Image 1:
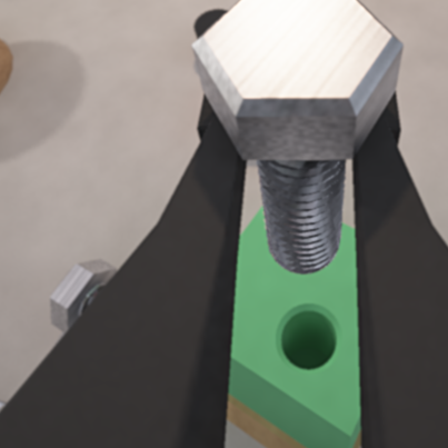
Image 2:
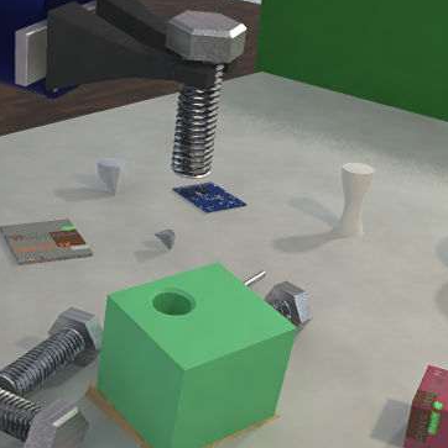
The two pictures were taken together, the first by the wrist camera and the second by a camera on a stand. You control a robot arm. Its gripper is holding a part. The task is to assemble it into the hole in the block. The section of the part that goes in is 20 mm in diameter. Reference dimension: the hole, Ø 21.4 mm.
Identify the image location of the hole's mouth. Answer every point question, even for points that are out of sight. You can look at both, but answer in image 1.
(308, 337)
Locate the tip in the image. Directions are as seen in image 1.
(304, 240)
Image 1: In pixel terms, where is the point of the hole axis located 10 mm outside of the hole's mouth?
(308, 327)
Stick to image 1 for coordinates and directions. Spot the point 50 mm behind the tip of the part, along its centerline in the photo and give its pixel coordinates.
(300, 127)
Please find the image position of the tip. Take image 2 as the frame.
(190, 170)
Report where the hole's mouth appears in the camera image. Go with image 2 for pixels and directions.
(172, 301)
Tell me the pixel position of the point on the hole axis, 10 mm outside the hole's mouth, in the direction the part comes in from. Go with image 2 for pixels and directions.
(175, 286)
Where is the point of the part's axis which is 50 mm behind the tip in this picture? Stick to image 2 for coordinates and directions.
(201, 73)
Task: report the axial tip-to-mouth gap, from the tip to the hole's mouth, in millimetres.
78 mm
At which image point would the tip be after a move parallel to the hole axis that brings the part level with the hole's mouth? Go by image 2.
(169, 298)
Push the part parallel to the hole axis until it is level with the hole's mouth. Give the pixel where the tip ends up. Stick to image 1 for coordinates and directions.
(305, 344)
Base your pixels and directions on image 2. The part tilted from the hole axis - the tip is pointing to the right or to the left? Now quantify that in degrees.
right, 2°
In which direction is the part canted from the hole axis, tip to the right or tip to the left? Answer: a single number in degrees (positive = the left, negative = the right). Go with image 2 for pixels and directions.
-2
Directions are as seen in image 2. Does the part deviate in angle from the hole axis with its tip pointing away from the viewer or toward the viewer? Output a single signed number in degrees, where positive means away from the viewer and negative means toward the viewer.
-1
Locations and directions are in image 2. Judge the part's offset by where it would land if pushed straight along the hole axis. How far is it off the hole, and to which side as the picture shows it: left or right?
2 mm to the left
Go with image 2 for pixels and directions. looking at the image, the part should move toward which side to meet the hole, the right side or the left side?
the right side
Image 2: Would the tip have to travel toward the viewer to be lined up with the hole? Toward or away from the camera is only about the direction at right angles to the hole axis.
yes
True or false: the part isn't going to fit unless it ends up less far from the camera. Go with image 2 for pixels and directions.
True
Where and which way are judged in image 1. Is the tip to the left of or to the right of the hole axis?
left
